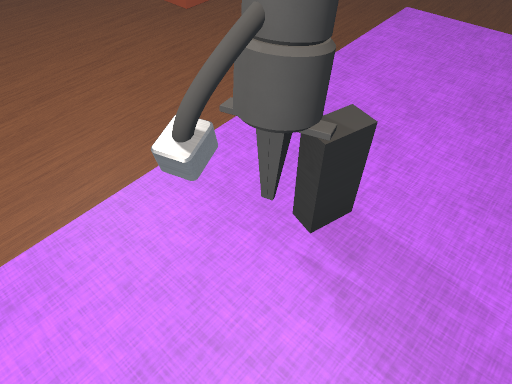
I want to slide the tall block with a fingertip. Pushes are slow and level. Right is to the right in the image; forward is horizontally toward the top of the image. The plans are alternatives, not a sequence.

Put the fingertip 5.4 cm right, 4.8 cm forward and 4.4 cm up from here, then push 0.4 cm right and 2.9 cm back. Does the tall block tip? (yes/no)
yes

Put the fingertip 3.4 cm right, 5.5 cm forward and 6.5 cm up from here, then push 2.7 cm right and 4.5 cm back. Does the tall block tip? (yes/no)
yes
